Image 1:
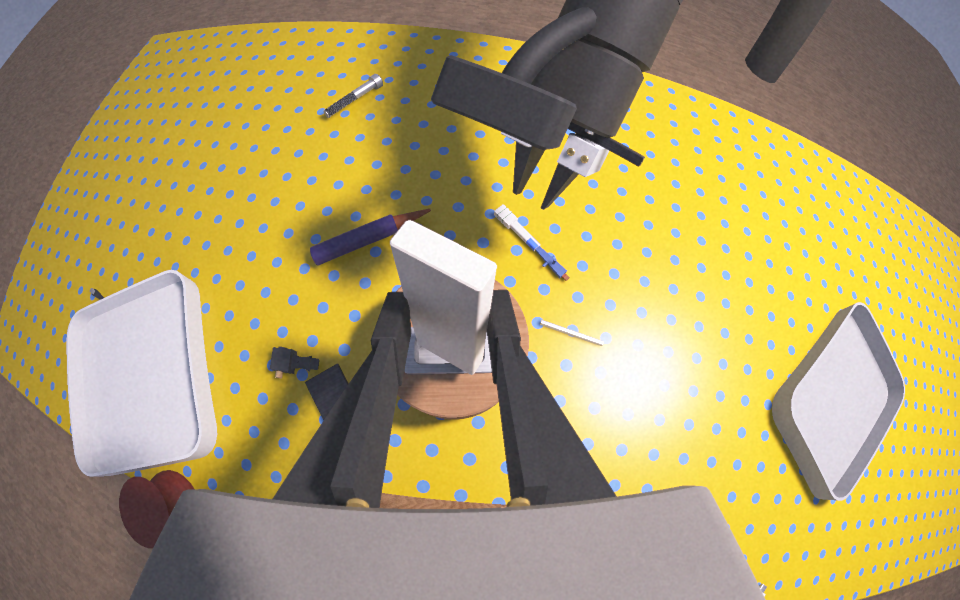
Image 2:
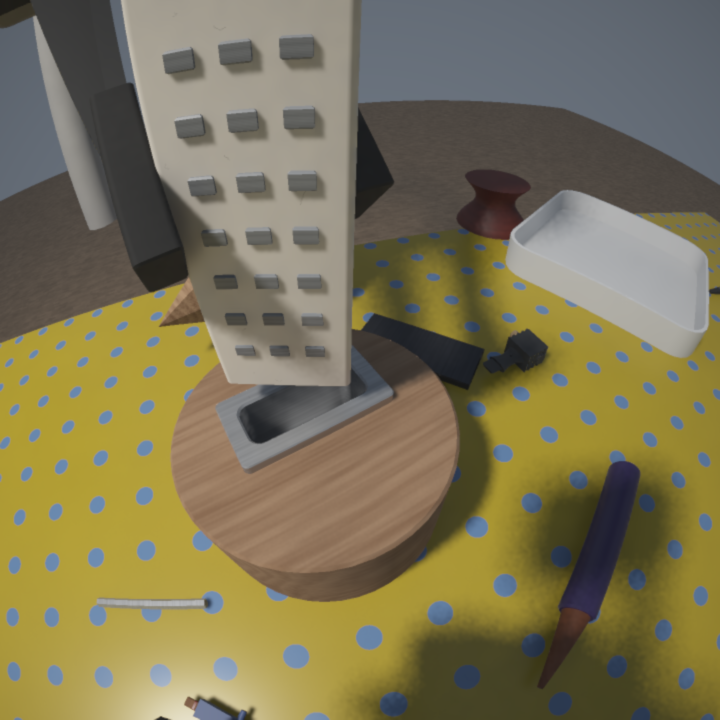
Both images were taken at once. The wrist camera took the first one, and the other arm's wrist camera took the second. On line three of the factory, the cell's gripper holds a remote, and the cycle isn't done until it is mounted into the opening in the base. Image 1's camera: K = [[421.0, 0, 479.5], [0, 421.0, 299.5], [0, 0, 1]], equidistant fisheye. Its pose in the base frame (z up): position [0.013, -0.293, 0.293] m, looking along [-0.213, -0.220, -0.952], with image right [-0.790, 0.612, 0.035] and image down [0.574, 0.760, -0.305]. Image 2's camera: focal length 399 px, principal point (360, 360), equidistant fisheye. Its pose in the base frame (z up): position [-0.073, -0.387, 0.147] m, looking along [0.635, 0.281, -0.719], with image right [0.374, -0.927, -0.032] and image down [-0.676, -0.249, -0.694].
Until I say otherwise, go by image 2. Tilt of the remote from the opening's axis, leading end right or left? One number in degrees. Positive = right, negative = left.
-2
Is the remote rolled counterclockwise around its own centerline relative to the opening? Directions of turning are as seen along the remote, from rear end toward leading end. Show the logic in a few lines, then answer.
Across its leading end, its midline runs from (232, 368) to (348, 370)
Matched to the opening, that would run from (235, 394) to (340, 346)
So it's rolled about 32° clockwise
Answer: no
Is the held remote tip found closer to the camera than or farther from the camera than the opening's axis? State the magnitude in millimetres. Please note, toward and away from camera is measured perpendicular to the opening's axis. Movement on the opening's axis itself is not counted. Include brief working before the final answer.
Leading end at (289, 369), opening at (302, 399)
Gap along the axis ≈ 11.7 mm
Pushed straight in, it lands at (295, 393)
Its miss has a component of 6.9 px farther from the camera
Scale that way ≈ 2.37 px/mm
Offset = 6.9 / 2.37 = 2.9 mm
Answer: 2.9 mm farther
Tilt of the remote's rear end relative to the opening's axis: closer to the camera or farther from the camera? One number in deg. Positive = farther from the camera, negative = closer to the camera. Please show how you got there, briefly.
Leading end at (289, 369)
50 mm back along its center line: (266, 230)
If it were straight, that would be at (257, 218)
The difference has a component of 12.2 px closer to the camera
At about 1.88 px/mm, that's 12.2 / 1.88 = 6.5 mm
Its rear end leans asin(6.5 / 50) = 7° that way, so its leading end points farther from the camera
Answer: -7
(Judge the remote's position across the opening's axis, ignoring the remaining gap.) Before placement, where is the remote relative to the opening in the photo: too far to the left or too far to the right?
It's too far to the left.
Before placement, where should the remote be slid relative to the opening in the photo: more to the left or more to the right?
It should be slid more to the right.
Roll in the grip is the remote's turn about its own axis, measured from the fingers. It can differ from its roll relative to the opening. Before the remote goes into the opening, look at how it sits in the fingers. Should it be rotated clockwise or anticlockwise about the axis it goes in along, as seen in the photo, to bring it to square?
It should be rotated anticlockwise.
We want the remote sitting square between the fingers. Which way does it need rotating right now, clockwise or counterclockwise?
It needs rotating counterclockwise, by 32°.
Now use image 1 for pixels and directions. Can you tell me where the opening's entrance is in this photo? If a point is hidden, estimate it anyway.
(448, 349)
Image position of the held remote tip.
(449, 351)
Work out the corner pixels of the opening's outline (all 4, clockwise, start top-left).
(414, 336), (483, 335), (484, 362), (414, 363)
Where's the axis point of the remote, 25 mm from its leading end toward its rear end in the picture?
(448, 335)
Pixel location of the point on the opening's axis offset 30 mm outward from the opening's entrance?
(446, 338)
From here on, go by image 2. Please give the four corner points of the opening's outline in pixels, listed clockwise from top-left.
(235, 409), (344, 358), (370, 388), (253, 446)
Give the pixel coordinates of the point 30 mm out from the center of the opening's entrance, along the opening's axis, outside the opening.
(286, 329)
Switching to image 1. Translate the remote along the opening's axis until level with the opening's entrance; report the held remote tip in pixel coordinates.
(450, 354)
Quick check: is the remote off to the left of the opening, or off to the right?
It's off to the right.
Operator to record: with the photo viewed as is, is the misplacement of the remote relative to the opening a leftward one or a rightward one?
Rightward
